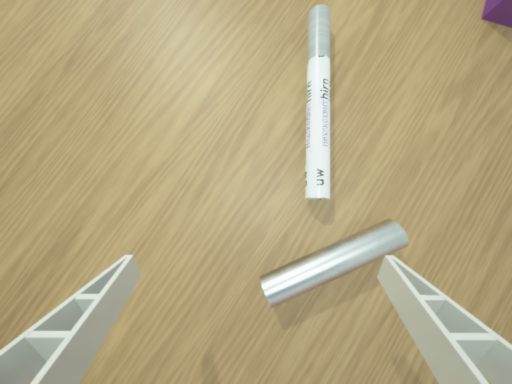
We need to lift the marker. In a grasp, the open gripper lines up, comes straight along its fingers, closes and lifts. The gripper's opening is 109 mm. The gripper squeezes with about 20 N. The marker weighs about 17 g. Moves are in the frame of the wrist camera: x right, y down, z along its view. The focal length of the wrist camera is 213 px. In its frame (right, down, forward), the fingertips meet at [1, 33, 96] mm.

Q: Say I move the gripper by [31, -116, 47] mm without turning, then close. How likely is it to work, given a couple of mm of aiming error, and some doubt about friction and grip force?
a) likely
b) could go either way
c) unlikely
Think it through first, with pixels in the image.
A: Open fingertips: [222, 68] and [386, 67]
Their height above the table: 21 mm
Way in: clear.
Between the pads: nothing. They close 2 mm short of it.
Answer: c
